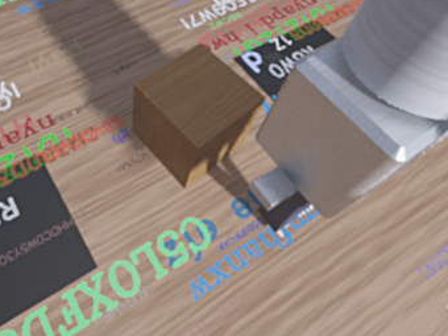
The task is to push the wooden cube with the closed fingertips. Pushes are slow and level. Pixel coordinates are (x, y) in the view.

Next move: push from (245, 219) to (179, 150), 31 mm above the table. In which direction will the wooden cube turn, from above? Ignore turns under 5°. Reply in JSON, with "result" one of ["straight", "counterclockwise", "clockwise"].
{"result": "clockwise"}
